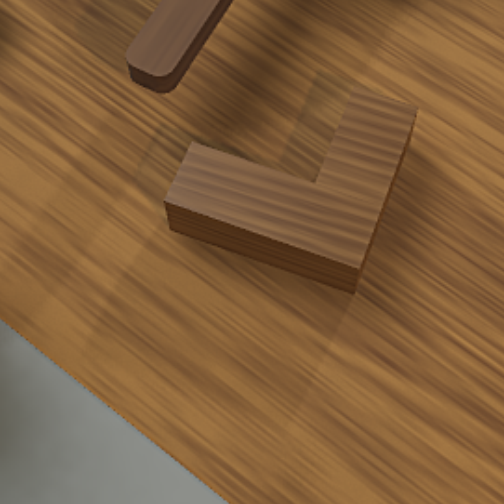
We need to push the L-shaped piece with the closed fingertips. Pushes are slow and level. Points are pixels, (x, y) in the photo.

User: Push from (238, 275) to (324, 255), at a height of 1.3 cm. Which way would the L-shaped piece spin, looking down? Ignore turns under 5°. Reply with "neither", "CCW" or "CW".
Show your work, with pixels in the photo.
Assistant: In the photo, it goes mostly right.
The center of mass is at (308, 196).
The push's line passes below the center of mass.
Pushing right, below the center of mass, turns it counterclockwise.
Answer: CCW
